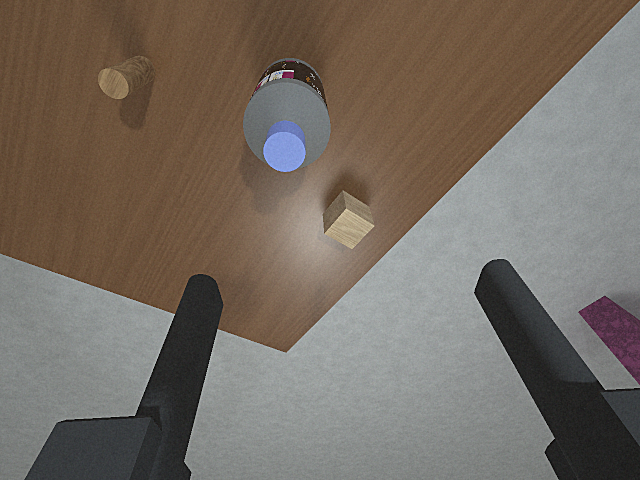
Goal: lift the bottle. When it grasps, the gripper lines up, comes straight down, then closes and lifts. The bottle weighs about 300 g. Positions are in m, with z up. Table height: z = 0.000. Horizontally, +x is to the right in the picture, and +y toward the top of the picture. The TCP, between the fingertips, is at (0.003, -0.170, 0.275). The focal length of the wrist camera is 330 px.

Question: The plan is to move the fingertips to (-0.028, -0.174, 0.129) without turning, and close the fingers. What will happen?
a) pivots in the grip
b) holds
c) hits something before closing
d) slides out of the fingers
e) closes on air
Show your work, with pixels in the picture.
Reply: Open fingertips: (219, 149) and (351, 143)
Their height above the table: 0.129 m
Way in: clear.
The fingers overlap it by 0.022 m from their tips.
Width at the pads: 0.027 m
Once gripped, the pads press on it head-on.
Weight: about 300 g
Center of mass: (289, 112), 0.005 m horizontally from the middle of where it's gripped
The pads can hold that.
Answer: b

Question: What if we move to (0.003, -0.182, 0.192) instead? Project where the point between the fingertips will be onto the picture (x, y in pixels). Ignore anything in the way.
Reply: (333, 199)

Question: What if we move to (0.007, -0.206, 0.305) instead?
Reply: (363, 411)
